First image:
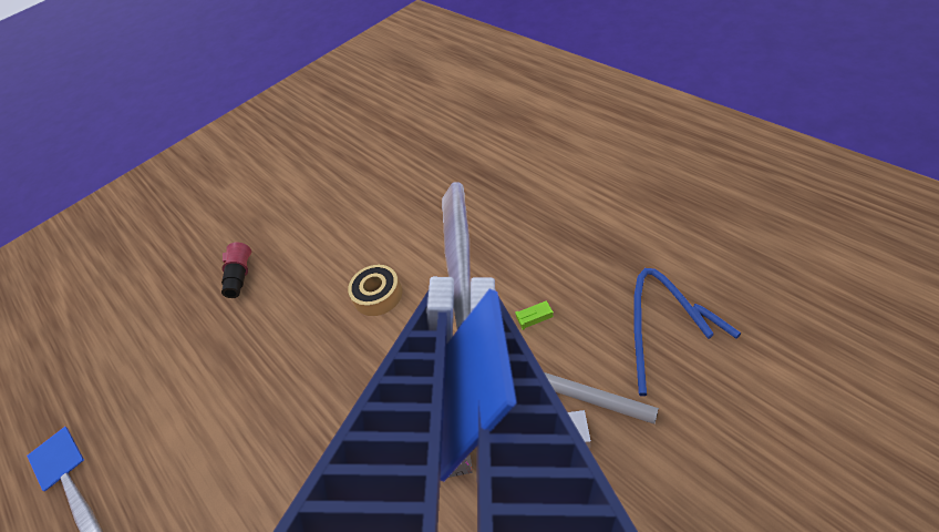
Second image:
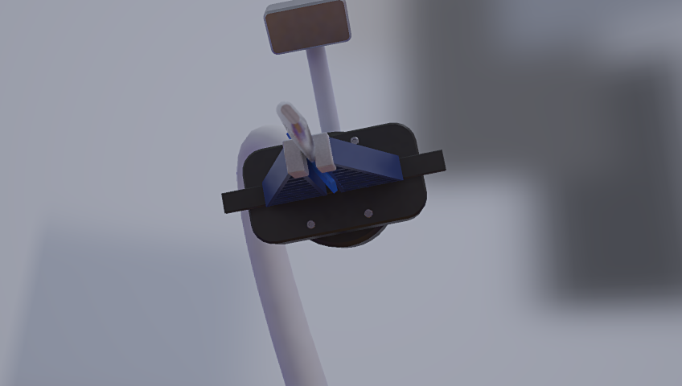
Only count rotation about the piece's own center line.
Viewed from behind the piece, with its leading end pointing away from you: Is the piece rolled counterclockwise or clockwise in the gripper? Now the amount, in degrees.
clockwise, 30°

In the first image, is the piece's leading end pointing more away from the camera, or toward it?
away
